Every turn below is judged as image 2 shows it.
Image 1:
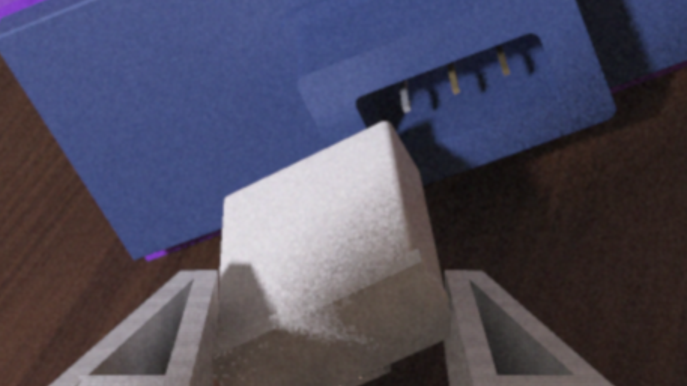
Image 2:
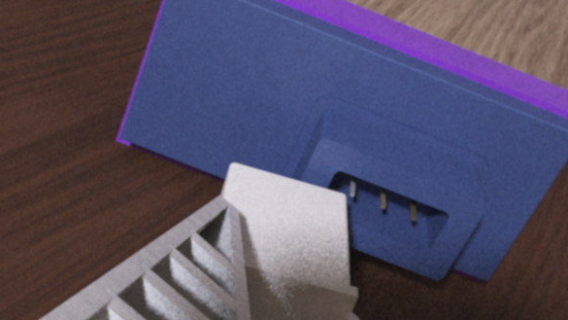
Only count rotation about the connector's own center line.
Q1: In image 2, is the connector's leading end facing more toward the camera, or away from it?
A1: Away
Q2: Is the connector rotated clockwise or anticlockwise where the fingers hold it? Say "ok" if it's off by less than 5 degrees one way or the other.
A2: Anticlockwise
